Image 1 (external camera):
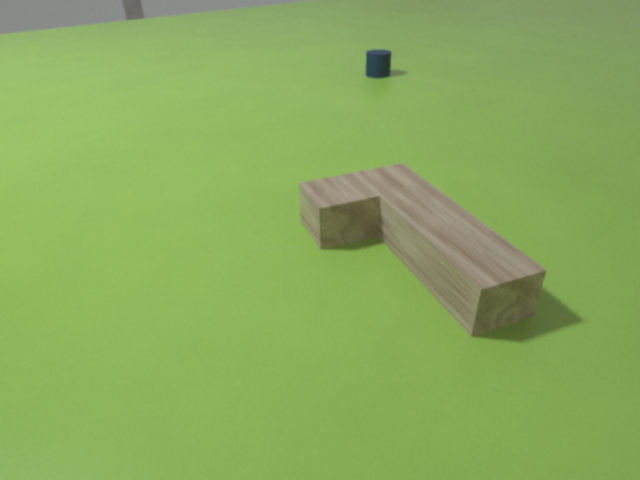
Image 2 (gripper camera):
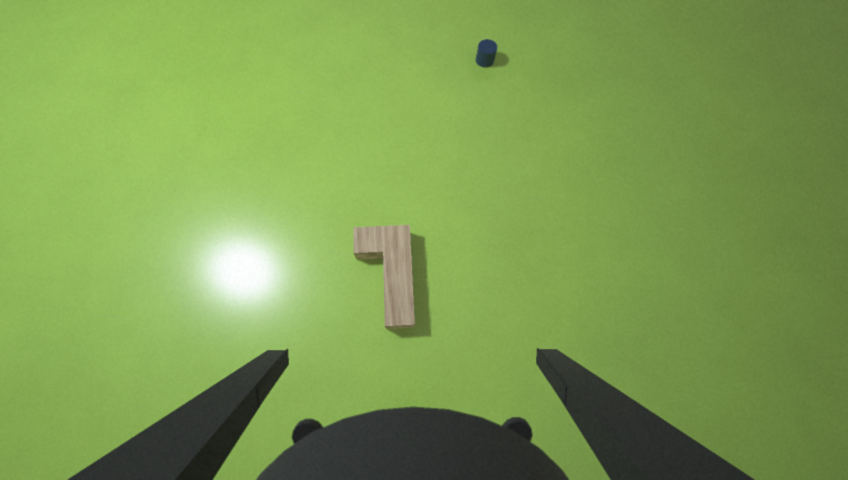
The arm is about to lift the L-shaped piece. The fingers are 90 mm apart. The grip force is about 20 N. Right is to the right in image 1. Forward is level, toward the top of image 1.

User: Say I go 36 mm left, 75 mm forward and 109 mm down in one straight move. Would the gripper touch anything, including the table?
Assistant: No
